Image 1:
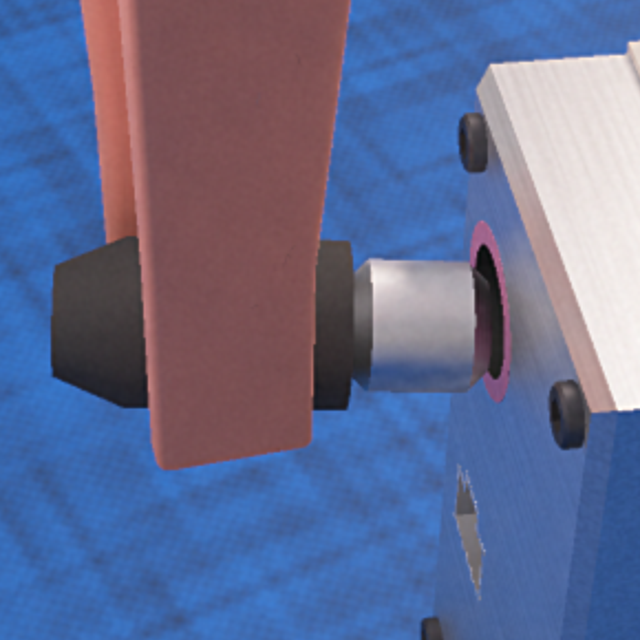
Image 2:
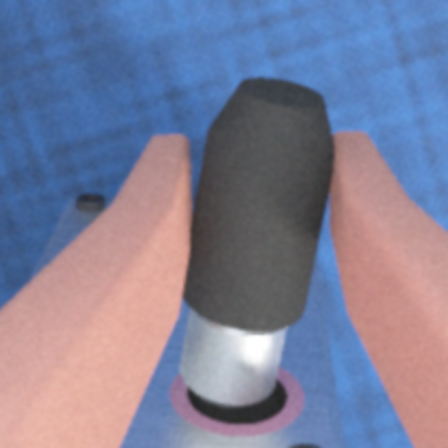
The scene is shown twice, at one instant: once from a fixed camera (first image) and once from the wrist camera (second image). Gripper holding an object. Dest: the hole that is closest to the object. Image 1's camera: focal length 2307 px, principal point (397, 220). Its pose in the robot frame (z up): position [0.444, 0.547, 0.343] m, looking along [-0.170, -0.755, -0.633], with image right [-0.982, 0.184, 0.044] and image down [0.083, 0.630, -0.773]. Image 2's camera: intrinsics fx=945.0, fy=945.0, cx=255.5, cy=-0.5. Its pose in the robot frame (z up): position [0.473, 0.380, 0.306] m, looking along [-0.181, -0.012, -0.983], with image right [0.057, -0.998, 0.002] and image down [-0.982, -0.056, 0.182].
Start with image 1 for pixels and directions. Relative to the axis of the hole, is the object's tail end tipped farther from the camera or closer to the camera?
Farther

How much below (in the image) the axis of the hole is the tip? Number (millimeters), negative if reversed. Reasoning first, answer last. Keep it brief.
Tip at (485, 327), hole at (489, 311)
Gap along the axis ≈ 0.7 mm
Pushed straight in, it lands at (492, 326)
Its miss has a component of 15.3 px down in the image
Scale that way ≈ 9.9 px/mm
Offset = 15.3 / 9.9 = 1.5 mm
=> 1.5

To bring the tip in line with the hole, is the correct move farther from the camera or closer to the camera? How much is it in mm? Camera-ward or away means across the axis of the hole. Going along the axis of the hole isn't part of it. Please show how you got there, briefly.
Image 1: tip at (485, 327), hole at (489, 311)
Image 2: tip at (225, 386), hole at (237, 393)
Let g be the gap along the axis, d the offset away from image 1's camera, and s the offset downward in image 1
s ≈ 1.5 mm
In image 1 it looks 0.5 mm out along the axis: 0.98 g + 0.21 d = 0.5
In image 2 it looks -1.7 mm across the axis (right is positive): 0.72 d - 0.69 s = -1.7
Solving: g = 0.7 mm, d = -0.9 mm
=> Farther, 0.9 mm
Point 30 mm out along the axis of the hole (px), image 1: (194, 338)
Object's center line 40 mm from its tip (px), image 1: (85, 321)
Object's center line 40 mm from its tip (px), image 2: (277, 114)
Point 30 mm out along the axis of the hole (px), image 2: (249, 187)
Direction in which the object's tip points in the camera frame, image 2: [-0.17, 0.96, 0.21]
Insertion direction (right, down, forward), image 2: [-0.06, 0.98, 0.18]
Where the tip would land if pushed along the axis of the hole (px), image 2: (224, 391)

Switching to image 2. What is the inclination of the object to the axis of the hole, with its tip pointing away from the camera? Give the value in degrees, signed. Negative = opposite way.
2

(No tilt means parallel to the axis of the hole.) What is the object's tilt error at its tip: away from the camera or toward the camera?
The tip is off by 2° away from the camera.

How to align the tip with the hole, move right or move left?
Right

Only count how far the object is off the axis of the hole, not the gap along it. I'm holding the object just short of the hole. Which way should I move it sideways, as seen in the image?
Right.
